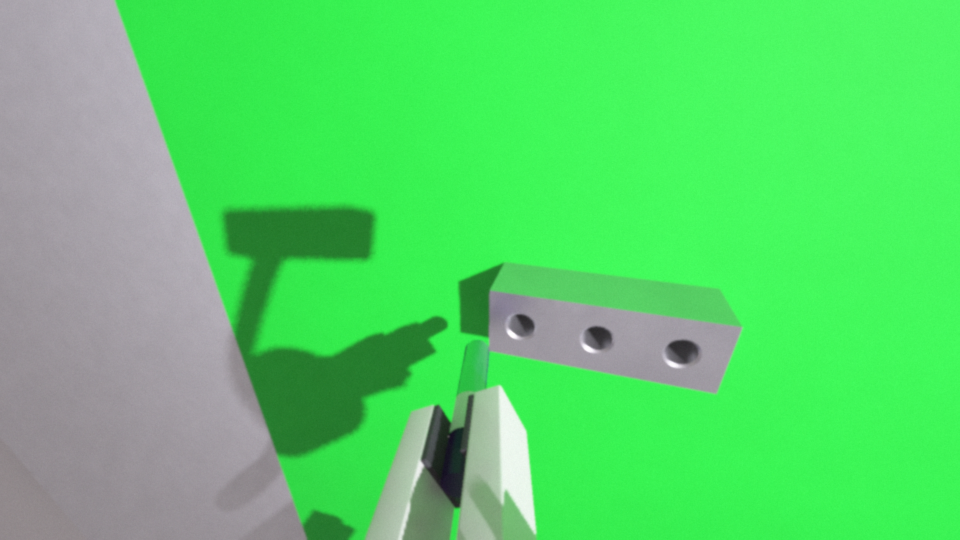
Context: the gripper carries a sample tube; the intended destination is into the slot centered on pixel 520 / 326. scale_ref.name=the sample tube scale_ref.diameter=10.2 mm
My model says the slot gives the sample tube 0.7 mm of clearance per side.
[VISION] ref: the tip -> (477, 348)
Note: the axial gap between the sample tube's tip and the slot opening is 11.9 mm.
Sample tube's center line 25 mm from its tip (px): (471, 392)
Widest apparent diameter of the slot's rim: 28 px
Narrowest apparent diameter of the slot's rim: 22 px
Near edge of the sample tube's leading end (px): (480, 340)
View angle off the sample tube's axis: 38 degrees
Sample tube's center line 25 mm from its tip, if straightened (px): (457, 392)
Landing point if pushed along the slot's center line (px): (485, 332)
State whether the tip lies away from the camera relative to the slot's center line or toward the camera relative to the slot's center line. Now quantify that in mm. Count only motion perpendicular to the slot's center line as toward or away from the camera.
10 mm away
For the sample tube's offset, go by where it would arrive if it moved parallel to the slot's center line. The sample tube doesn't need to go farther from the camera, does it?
No, it doesn't.
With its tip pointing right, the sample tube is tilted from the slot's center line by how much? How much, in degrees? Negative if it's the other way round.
-11
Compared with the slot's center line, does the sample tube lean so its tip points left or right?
Left
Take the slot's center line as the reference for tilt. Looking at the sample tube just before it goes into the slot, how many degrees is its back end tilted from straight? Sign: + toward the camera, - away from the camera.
+5°
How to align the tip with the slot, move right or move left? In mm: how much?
13 mm right
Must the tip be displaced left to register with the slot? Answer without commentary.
No
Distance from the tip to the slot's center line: 17 mm
